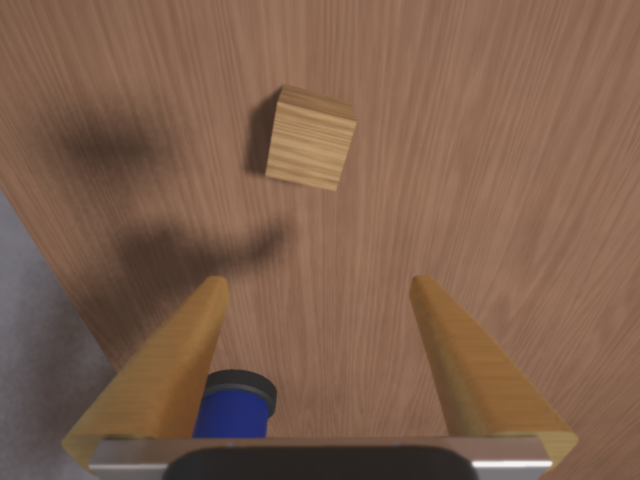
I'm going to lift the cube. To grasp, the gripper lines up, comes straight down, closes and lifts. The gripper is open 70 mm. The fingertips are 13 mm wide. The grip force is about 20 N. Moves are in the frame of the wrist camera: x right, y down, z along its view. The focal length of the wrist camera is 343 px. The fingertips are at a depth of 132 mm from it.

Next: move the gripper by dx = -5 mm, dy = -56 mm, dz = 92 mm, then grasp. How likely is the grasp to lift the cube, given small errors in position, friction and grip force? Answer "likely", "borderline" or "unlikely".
unlikely

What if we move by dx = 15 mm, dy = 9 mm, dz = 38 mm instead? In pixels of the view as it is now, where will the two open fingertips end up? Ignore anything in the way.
(278, 294) and (420, 293)

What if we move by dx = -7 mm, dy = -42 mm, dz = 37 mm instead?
(234, 192) and (377, 191)

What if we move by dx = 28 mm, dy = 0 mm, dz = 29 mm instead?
(304, 278) and (453, 278)

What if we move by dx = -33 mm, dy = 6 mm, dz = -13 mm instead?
(122, 311) and (324, 310)
